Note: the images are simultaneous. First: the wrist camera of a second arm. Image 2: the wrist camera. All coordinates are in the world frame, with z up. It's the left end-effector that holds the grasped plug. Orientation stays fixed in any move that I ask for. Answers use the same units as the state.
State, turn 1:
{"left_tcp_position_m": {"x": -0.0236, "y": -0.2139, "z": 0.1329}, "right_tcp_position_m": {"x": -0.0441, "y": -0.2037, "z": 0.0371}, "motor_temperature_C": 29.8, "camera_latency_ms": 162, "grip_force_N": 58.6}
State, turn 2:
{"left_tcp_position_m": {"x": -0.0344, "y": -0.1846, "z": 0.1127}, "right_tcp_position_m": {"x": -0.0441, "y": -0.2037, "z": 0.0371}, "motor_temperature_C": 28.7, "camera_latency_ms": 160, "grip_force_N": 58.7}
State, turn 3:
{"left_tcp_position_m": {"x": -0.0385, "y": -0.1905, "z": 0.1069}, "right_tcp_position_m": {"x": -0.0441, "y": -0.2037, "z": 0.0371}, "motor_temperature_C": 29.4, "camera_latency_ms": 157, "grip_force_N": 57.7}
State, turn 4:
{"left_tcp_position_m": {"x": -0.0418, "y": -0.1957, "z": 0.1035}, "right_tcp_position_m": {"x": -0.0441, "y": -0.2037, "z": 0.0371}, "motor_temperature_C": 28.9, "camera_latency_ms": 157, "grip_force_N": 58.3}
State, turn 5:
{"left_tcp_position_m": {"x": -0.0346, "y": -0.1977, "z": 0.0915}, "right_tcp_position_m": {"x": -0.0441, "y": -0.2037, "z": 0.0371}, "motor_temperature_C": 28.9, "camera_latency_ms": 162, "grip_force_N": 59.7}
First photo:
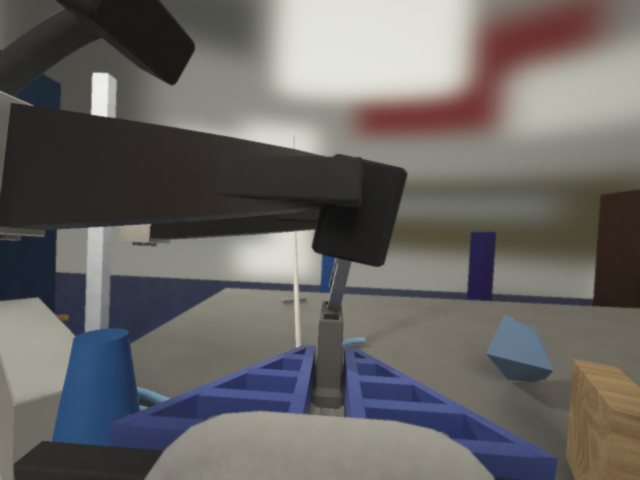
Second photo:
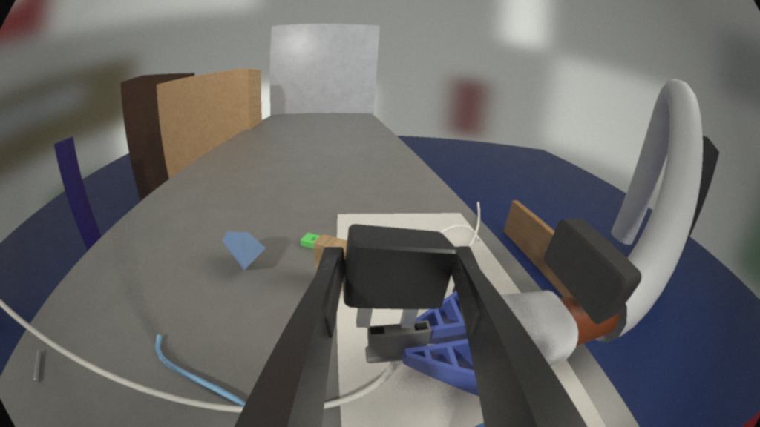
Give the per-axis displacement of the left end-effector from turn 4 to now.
{"x": 0.0072, "y": -0.0020, "z": -0.0120}
